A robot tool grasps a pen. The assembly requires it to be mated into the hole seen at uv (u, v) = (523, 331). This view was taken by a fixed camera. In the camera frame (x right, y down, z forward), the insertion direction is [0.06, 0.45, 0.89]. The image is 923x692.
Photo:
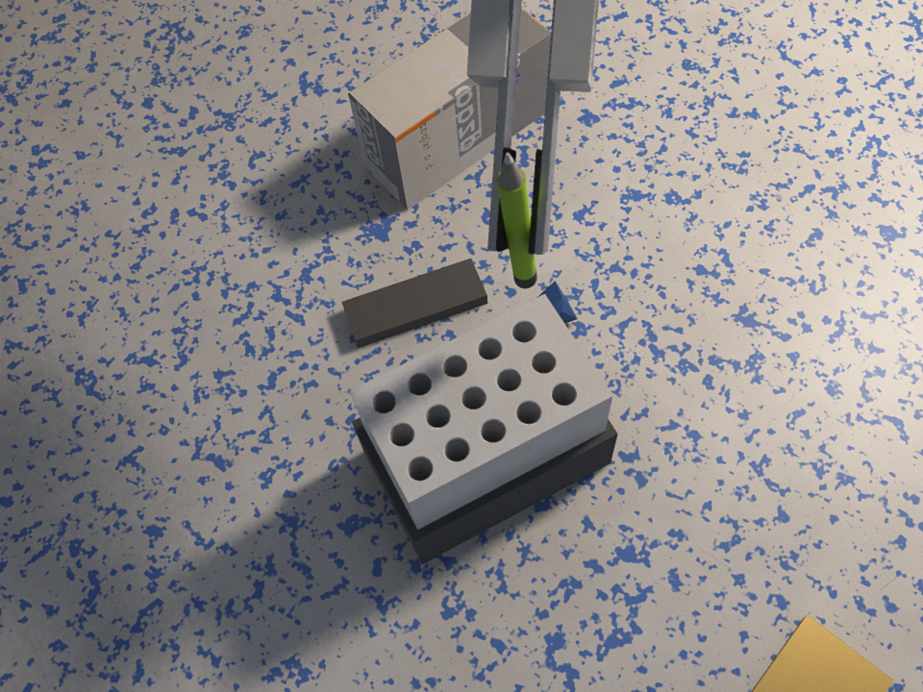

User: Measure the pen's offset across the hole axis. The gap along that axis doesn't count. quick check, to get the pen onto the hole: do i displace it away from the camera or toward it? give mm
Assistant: toward the camera, 6.4 mm
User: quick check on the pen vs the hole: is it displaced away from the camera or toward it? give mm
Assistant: away from the camera, 6.4 mm
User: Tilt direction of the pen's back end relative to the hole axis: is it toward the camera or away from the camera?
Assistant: Toward
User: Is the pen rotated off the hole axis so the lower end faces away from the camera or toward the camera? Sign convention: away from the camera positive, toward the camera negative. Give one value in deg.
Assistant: 8
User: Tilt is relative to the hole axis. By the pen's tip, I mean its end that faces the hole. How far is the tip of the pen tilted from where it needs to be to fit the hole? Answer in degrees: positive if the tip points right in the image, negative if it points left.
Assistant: +3°
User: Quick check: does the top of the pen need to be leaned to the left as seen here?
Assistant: No.
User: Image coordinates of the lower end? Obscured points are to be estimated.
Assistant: [525, 278]
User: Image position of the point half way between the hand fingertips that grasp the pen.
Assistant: [518, 251]
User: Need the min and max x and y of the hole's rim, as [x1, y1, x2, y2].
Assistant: [512, 321, 535, 341]
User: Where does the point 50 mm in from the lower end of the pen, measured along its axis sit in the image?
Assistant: [518, 226]
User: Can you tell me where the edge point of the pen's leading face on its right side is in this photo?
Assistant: [534, 278]
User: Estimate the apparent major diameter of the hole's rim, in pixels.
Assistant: 23 px
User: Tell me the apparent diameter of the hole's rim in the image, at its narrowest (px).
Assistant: 20 px
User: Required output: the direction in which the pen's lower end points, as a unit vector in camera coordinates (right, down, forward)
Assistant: [0.12, 0.31, 0.94]
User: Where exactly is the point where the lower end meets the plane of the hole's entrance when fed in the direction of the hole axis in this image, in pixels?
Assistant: [525, 318]
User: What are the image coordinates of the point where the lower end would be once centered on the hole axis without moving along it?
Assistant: [523, 292]
